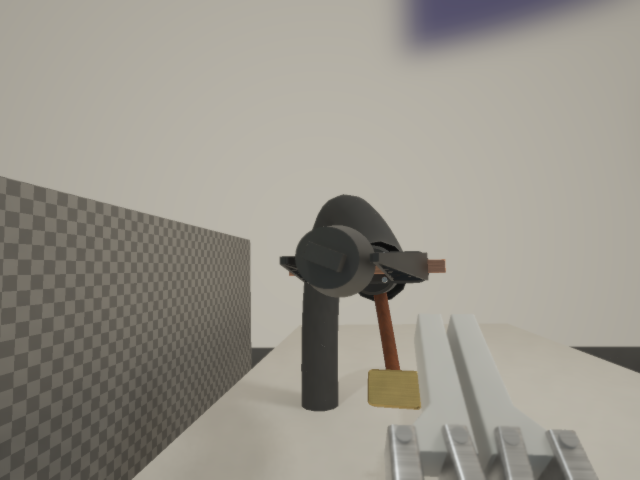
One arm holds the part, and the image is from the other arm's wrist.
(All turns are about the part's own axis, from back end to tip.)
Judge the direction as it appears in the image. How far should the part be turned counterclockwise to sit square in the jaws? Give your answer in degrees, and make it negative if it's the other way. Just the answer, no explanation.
21

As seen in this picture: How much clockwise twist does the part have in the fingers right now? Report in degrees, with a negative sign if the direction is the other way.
21

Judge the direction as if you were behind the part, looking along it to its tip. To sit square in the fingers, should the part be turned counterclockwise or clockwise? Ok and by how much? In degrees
clockwise, 21°
